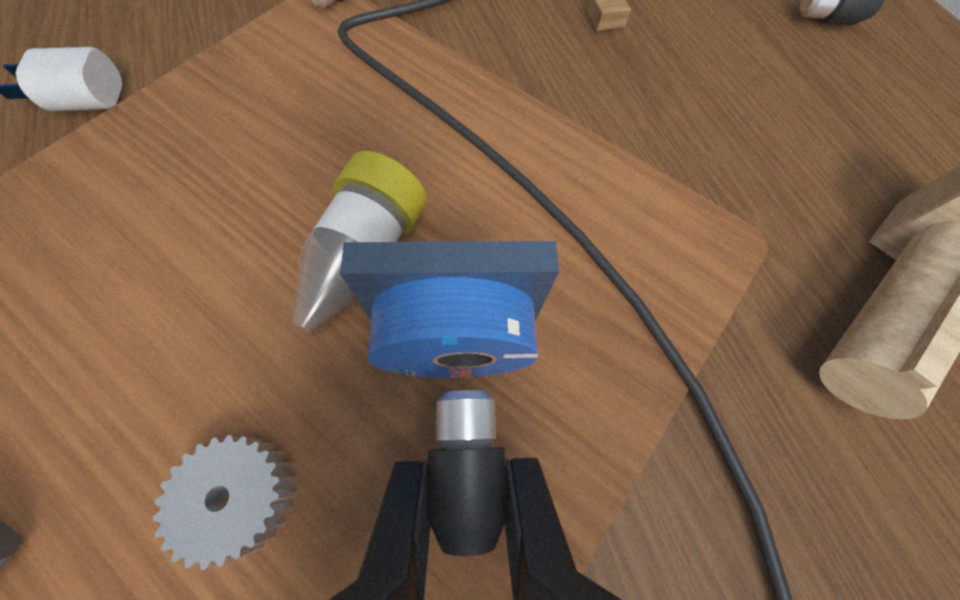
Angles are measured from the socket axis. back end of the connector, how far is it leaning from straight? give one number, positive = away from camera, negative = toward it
+4°
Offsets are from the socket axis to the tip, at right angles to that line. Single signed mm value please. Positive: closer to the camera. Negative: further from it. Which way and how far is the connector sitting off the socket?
4
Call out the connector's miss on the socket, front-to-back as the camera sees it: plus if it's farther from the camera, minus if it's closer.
-4 mm
